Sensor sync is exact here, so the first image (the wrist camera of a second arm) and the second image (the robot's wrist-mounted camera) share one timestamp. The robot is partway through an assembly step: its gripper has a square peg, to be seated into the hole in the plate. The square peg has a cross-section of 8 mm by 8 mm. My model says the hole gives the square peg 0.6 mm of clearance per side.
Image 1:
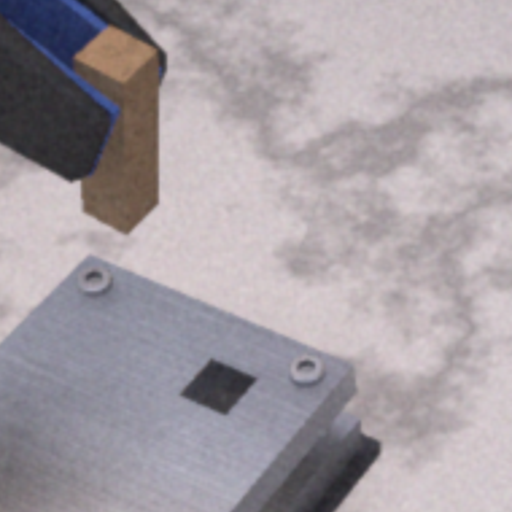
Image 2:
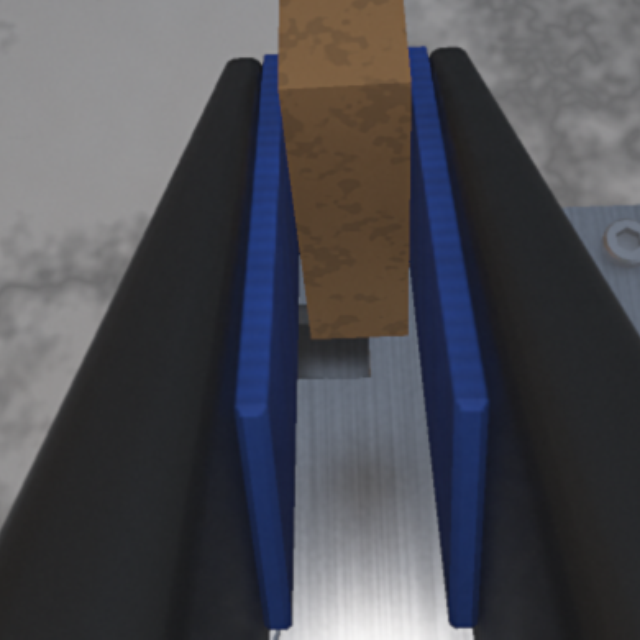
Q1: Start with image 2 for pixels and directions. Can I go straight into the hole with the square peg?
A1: No. Swing the square peg's upper end 10° toward the camera, pivoting on its leading end. Shift the square peg 3.2 mm left and 9.2 mm away from the camera. Then guide it straight in.
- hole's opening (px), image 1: (218, 386)
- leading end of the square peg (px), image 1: (121, 207)
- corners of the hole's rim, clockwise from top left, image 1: (212, 358), (258, 378), (225, 415), (179, 394)
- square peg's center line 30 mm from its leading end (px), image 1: (116, 62)
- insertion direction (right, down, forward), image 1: [-0.01, 0.67, 0.74]
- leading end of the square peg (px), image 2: (357, 295)
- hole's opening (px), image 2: (330, 340)
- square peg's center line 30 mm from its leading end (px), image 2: (343, 56)
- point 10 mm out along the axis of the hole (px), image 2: (326, 312)
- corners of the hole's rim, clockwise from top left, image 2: (292, 305), (366, 303), (369, 376), (292, 378)
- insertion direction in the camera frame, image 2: [0.09, 0.47, 0.87]
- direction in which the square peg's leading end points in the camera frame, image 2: [0.10, 0.62, 0.78]
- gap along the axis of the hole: 38.9 mm
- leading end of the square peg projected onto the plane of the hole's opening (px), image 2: (363, 413)
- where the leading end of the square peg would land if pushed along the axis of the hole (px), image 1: (160, 381)
